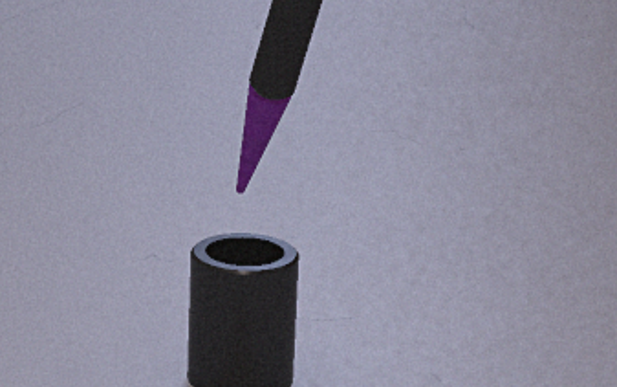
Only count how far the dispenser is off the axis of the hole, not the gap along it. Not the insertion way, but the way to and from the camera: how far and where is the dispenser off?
3 mm too close to the camera
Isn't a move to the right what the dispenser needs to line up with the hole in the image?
Yes
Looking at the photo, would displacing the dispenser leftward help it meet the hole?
No
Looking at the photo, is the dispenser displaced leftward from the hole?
Yes
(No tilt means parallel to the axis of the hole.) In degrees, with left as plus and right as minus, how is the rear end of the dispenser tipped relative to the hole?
-12°
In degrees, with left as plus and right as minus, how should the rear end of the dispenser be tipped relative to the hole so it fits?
+12°
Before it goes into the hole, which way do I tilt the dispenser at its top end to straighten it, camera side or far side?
Far side
